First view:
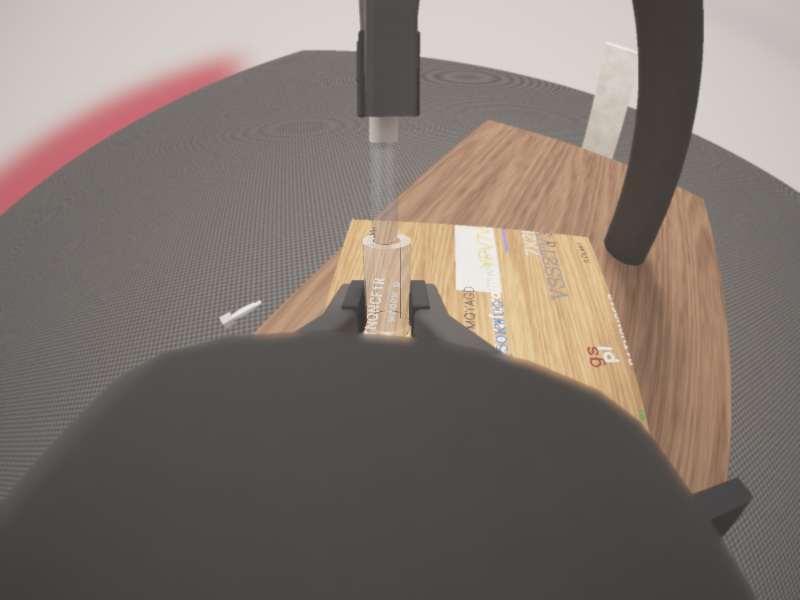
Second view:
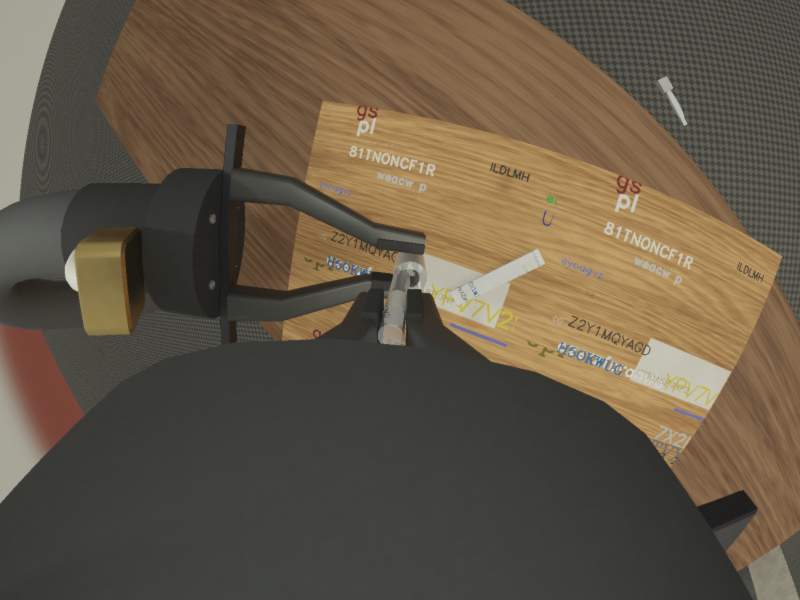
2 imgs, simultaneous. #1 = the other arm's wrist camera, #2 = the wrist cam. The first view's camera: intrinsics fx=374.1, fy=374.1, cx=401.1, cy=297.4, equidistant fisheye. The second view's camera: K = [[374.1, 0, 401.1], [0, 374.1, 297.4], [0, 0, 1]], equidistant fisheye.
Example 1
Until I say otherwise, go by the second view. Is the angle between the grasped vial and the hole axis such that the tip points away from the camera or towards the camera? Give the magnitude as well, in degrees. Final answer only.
0°
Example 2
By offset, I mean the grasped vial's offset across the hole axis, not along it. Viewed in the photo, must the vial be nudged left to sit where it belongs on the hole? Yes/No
No
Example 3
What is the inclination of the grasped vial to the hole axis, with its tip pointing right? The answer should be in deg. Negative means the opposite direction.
2
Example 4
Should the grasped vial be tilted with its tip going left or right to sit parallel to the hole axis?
left
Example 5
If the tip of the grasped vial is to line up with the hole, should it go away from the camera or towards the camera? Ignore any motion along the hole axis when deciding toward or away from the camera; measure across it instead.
away
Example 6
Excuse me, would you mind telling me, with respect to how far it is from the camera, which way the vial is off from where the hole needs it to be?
Too near the camera
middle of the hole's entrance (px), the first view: [386, 240]
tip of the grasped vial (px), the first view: [385, 243]
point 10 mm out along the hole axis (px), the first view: [386, 211]
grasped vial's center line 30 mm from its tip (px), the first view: [383, 150]
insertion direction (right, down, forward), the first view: [0.00, 0.88, 0.47]
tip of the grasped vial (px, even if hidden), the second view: [401, 276]
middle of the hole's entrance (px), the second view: [409, 278]
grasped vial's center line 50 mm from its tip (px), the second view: [394, 317]
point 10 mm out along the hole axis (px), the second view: [409, 284]
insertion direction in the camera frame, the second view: [0.02, -0.34, 0.94]
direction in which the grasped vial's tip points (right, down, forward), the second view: [0.05, -0.33, 0.94]
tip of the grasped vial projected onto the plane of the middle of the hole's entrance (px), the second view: [401, 276]
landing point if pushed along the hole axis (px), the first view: [385, 244]
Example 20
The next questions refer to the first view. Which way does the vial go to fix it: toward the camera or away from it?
Away from the camera, 3.8 mm.
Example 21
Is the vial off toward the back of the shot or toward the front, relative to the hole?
Toward the front
